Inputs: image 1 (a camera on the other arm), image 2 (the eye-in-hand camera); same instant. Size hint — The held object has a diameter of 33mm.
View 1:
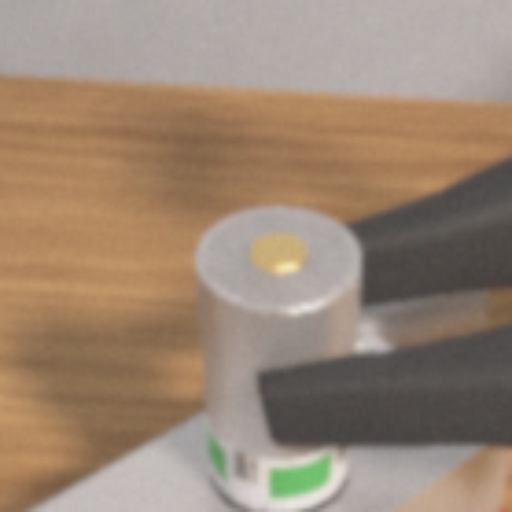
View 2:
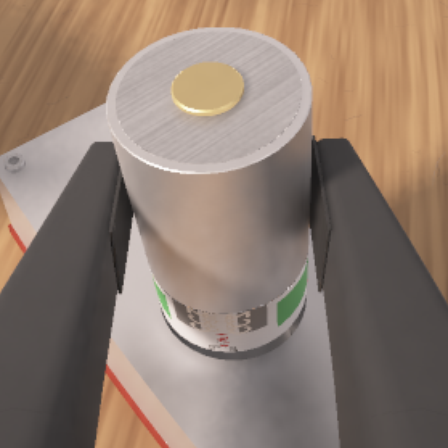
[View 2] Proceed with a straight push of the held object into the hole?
No. Tilt the held object's upper end 5° right, pivoting on its tip. Then guide it straight in.

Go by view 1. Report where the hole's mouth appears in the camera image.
[279, 468]

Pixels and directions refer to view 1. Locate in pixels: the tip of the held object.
[279, 458]

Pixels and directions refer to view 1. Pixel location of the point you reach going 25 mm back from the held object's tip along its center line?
[279, 384]

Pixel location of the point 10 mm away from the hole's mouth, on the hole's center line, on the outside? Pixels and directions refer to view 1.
[278, 438]

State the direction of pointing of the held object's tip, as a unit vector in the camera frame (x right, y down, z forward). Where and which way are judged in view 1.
[-0.03, 0.68, 0.73]

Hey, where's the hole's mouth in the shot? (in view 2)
[233, 294]

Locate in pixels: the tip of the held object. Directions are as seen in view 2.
[232, 286]

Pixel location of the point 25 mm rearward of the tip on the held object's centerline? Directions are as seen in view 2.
[225, 223]

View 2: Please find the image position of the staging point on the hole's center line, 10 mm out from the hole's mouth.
[234, 271]

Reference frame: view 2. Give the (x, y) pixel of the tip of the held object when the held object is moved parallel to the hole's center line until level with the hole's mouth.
[232, 294]

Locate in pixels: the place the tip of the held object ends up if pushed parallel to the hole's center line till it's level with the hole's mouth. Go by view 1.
[279, 469]
